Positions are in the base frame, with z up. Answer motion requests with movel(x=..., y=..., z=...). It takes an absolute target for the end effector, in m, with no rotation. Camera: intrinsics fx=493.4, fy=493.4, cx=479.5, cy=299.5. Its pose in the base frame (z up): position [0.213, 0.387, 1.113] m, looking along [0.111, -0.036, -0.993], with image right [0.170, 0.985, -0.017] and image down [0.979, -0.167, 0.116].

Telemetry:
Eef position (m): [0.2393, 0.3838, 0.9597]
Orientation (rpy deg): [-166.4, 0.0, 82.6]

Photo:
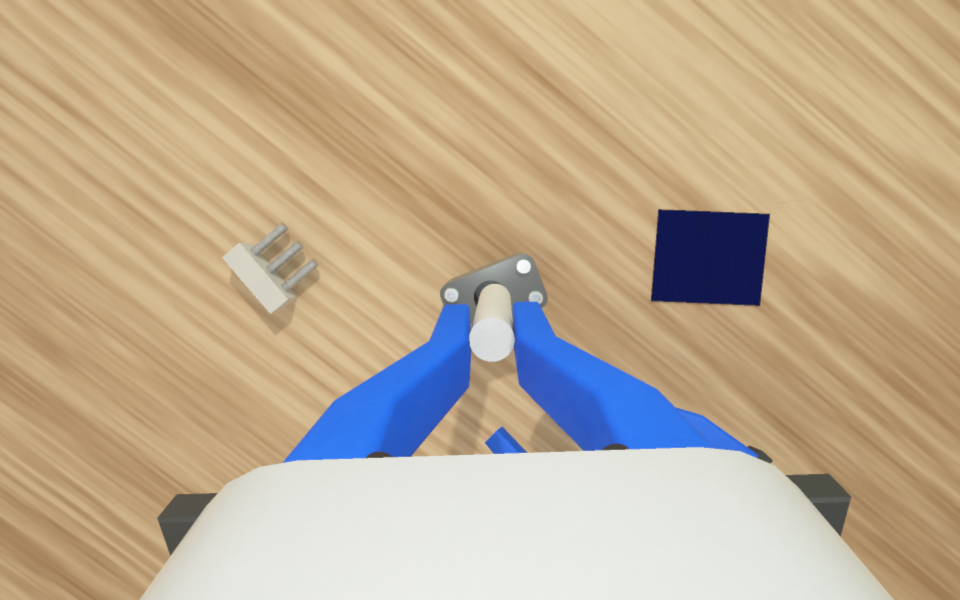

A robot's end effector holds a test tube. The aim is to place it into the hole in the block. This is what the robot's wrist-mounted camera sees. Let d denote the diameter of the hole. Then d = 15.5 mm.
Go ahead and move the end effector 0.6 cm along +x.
movel(x=0.2453, y=0.3838, z=0.9597)
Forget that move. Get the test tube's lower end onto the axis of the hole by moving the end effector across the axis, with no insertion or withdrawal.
movel(x=0.2398, y=0.3818, z=0.9597)
